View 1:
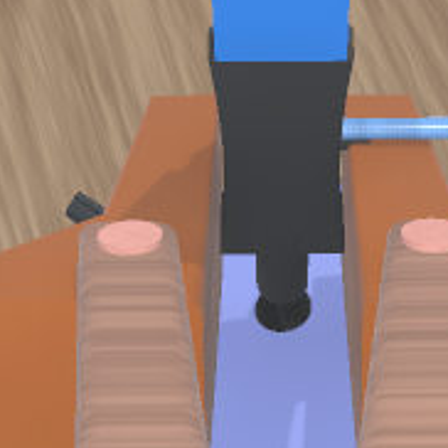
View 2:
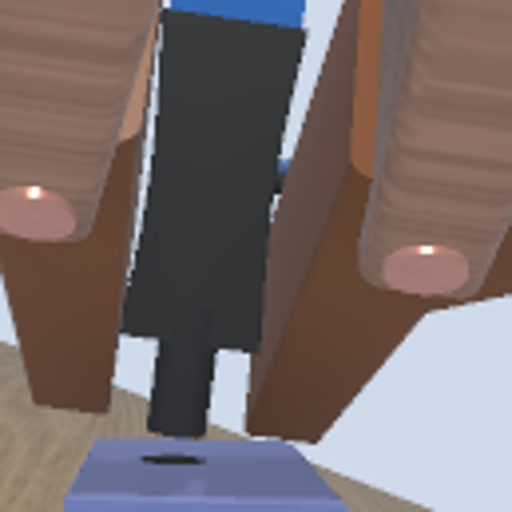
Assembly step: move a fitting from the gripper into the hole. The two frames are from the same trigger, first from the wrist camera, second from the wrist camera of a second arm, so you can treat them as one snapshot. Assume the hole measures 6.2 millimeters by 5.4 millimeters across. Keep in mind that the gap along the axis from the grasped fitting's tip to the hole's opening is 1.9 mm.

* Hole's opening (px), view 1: [283, 307]
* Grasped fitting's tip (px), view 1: [282, 284]
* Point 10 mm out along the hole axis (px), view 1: [269, 244]
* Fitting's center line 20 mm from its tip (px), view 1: [281, 145]
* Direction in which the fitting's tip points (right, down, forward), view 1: [-0.02, 0.64, 0.77]
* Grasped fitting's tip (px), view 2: [175, 434]
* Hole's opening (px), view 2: [173, 460]
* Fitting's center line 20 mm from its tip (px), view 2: [210, 184]
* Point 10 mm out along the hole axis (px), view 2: [175, 333]
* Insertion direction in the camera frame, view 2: [-0.02, 1.00, 0.07]
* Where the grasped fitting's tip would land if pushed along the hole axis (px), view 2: [174, 457]
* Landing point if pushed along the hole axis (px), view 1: [284, 295]
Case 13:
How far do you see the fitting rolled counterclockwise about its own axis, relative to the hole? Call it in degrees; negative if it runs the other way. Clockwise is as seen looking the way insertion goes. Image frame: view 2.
1.5
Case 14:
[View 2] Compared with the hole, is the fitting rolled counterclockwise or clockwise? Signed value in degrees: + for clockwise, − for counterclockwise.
-1.5
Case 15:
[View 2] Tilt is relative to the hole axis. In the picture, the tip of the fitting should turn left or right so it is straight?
right
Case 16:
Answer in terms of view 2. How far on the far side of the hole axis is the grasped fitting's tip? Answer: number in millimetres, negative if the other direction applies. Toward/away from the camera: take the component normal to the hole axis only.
1.4
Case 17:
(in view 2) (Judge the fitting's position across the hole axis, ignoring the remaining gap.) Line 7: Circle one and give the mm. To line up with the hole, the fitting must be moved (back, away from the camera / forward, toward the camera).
Forward, toward the camera, 1.4 mm
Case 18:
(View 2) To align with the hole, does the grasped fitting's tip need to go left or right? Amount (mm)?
0.1 mm left
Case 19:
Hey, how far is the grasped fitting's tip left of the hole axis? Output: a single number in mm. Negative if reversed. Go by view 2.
-0.1
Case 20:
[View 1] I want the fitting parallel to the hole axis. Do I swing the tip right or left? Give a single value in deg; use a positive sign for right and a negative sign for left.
6.9
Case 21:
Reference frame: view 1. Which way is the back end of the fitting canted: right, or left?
It's canted right.
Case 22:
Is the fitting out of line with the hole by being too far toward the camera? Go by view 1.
No
